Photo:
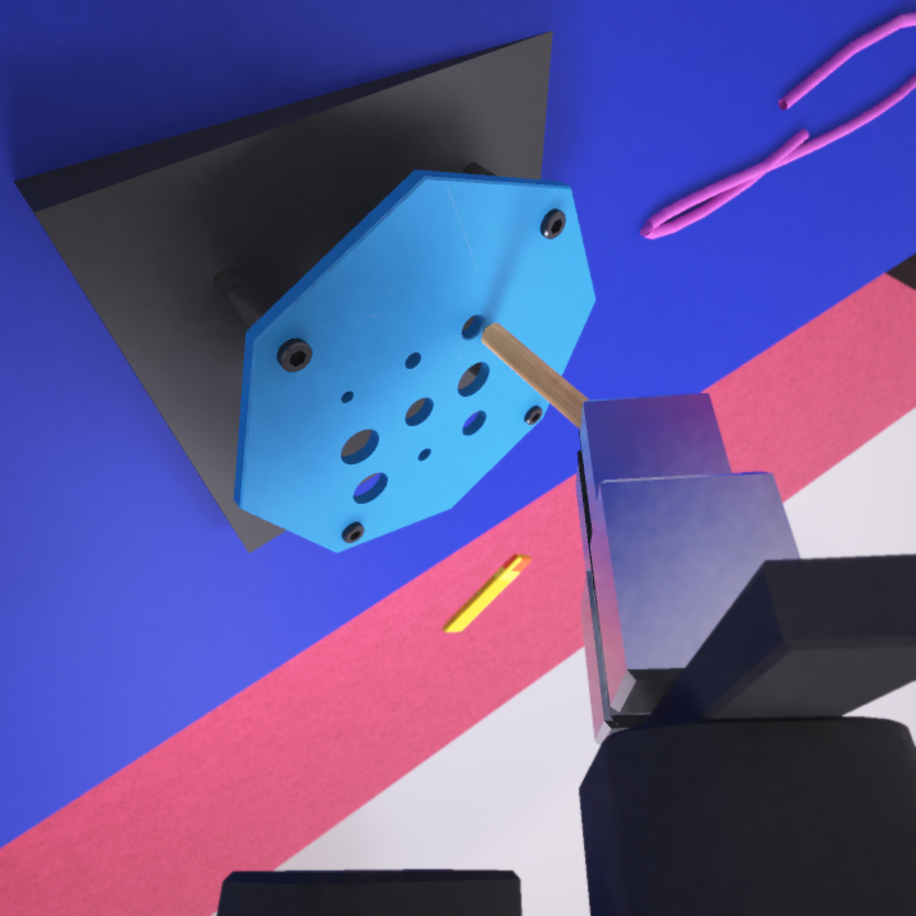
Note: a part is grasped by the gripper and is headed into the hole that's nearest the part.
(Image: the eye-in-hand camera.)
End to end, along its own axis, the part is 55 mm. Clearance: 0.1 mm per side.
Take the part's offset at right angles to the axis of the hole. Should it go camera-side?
Yes.

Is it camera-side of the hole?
No.

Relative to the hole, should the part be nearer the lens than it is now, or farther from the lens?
Nearer

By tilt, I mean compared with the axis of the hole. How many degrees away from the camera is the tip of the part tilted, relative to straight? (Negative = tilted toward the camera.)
2°

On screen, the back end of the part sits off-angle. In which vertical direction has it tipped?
Down
